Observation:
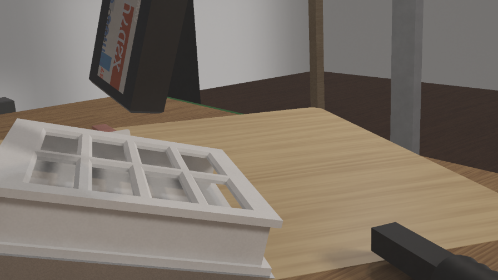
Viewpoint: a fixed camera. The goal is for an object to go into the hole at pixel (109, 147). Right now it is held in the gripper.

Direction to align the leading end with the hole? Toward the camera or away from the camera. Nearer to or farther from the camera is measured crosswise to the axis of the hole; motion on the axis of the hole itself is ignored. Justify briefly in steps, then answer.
Leading end at (124, 97), hole at (109, 147)
Gap along the axis ≈ 28.6 mm
Pushed straight in, it lands at (112, 167)
Its miss has a component of 19.3 px toward the camera
Scale that way ≈ 0.6 px/mm
Offset = 19.3 / 0.6 = 32.2 mm
Answer: Away
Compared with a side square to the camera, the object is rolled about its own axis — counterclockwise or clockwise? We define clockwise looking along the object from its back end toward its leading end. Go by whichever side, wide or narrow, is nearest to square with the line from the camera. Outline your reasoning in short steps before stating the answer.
Across its leading end, its midline runs from (110, 96) to (137, 98)
Square to the camera, that would run from (109, 94) to (139, 100)
So it's rolled about 29° counterclockwise
Answer: Counterclockwise
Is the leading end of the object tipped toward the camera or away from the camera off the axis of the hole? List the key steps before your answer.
If it were straight, the object would be seen about 81° from end-on
It's seen about 74° from end-on
Its back end leans 81 - 74 = 7° toward the camera, so its leading end points away from the camera
Answer: Away
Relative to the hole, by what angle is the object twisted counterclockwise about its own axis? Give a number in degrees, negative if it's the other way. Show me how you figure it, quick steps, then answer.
Across its leading end, its midline runs from (110, 96) to (137, 98)
Matched to the hole, that would run from (108, 94) to (139, 100)
So it's rolled about 24° counterclockwise
Answer: 24
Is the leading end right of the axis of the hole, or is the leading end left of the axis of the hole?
Right
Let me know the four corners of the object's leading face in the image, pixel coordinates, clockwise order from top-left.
(92, 82), (118, 84), (158, 113), (130, 112)
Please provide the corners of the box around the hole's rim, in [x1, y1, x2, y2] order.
[92, 135, 128, 161]
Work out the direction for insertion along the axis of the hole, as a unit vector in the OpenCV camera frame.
[-0.21, 0.96, 0.18]
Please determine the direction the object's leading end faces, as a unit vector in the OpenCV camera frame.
[-0.25, 0.92, 0.29]
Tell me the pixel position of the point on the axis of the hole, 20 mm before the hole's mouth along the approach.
(117, 104)
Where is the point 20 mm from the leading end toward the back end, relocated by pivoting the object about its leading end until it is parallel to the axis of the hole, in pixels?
(133, 46)
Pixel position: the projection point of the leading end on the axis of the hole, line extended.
(120, 85)
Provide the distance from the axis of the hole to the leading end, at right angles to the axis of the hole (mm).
32.5
